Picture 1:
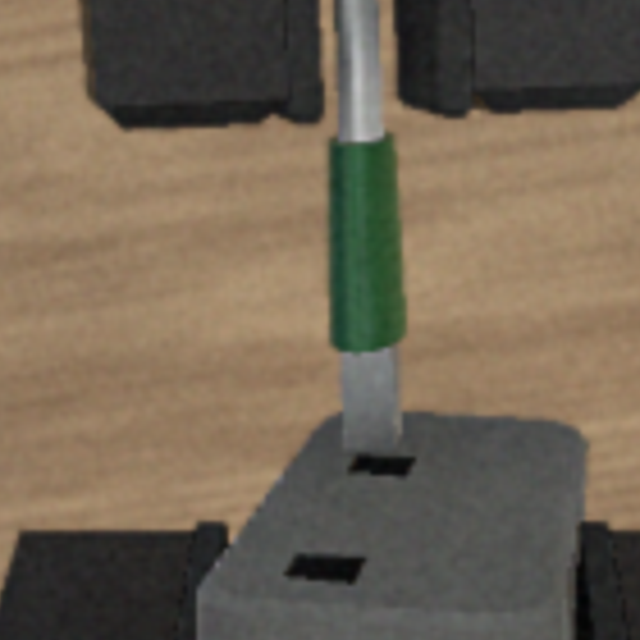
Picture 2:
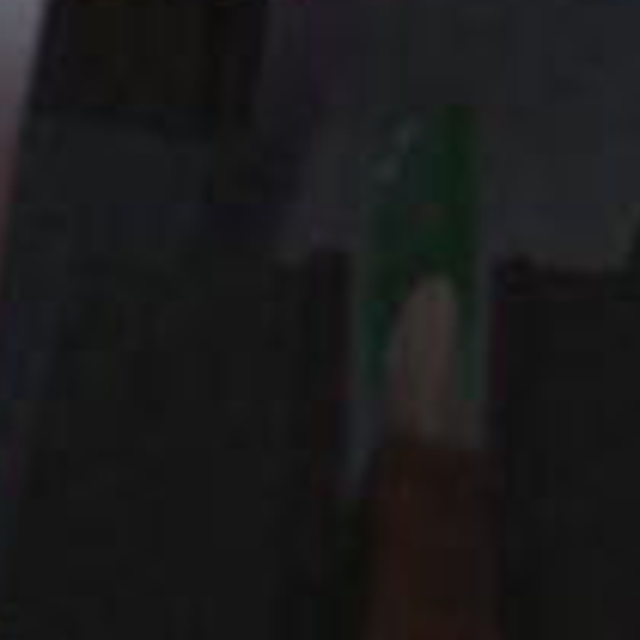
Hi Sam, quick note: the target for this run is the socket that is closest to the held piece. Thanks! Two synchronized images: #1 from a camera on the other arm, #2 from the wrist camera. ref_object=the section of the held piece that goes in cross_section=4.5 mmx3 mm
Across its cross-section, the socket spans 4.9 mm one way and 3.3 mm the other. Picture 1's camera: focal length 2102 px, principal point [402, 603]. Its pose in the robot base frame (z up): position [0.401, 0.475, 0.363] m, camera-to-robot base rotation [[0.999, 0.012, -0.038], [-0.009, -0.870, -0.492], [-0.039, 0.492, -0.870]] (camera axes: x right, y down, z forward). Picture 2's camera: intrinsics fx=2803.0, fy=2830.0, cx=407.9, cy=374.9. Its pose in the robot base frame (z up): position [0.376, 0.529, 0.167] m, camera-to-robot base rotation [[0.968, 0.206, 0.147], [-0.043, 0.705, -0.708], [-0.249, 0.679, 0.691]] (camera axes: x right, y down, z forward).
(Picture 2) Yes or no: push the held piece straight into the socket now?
No. Tilt the held piece's rear end 3° right, pivoting on its tip. Shift the held piece 0.0011 m to the far side. Then guide it straight in.
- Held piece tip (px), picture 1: [372, 444]
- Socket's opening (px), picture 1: [381, 465]
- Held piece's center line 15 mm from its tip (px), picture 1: [362, 178]
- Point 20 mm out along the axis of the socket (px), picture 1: [391, 105]
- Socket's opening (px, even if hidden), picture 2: [431, 159]
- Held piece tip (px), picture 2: [426, 150]
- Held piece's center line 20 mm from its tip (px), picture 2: [419, 369]
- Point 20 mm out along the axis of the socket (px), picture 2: [453, 386]
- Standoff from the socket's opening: 0.0010 m
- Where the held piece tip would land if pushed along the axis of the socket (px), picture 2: [425, 141]
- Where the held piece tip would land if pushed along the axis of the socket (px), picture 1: [372, 461]
